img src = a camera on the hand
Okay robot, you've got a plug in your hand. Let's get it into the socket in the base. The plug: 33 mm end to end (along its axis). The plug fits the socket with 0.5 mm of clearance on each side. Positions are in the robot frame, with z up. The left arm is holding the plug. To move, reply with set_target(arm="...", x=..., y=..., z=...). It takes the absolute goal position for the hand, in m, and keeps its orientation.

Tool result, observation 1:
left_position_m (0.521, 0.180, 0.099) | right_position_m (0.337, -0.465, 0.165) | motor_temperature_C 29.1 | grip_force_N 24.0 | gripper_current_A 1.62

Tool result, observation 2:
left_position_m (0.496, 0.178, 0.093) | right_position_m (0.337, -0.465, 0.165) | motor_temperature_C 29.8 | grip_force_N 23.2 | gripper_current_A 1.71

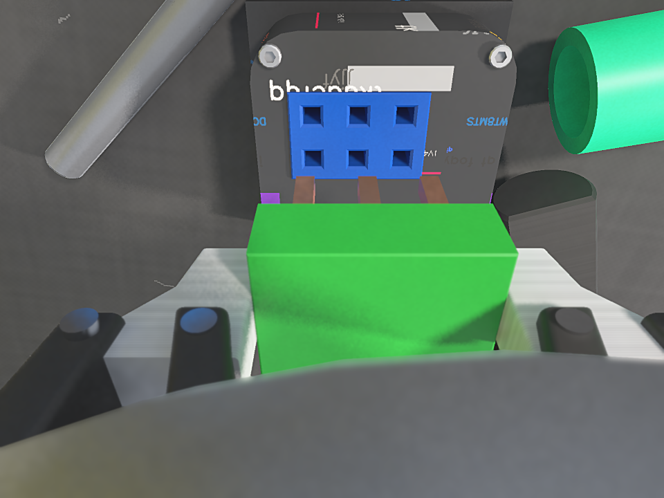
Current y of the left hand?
0.178 m
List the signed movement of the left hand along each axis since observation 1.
(-0.025, -0.002, -0.006)
